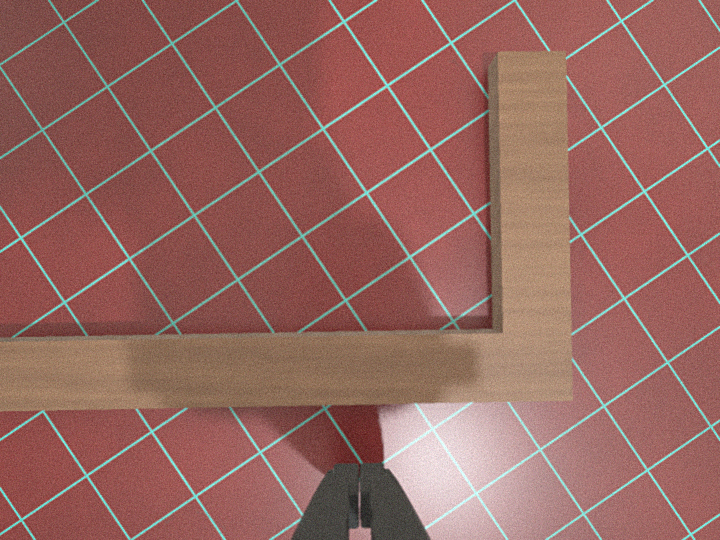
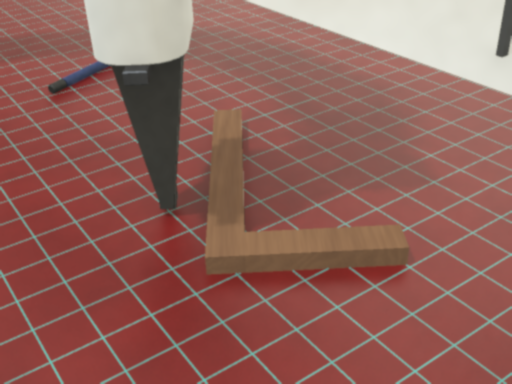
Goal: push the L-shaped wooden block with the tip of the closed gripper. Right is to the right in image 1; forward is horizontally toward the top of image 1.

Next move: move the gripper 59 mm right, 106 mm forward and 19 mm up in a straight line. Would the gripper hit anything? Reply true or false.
true
